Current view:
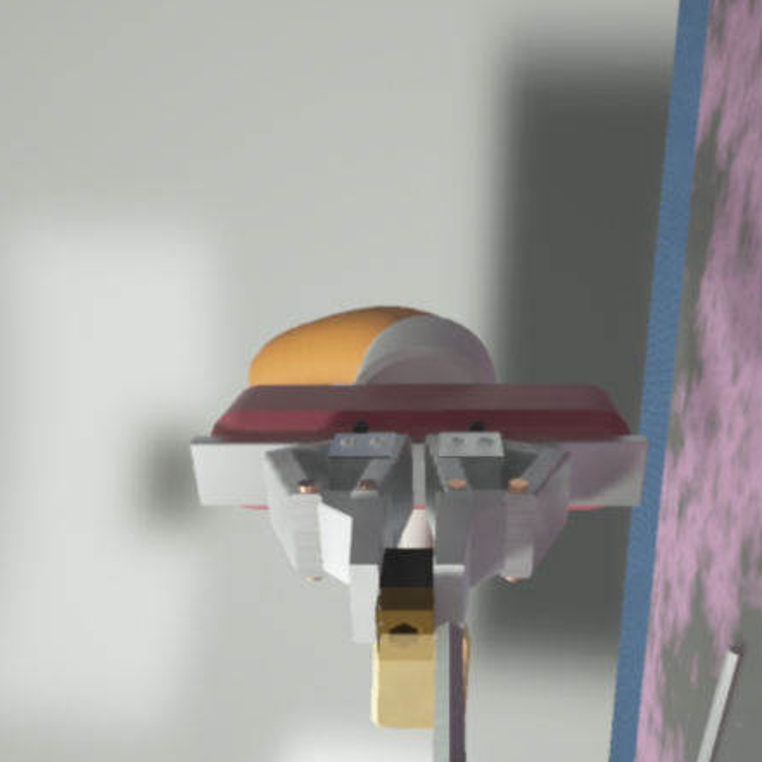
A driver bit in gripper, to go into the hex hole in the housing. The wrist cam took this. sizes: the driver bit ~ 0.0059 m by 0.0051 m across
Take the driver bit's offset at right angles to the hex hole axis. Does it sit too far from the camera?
No.
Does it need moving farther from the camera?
Yes.
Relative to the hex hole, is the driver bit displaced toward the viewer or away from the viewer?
Toward the viewer
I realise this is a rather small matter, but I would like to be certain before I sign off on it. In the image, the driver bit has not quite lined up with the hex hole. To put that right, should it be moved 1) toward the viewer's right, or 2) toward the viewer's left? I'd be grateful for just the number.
2
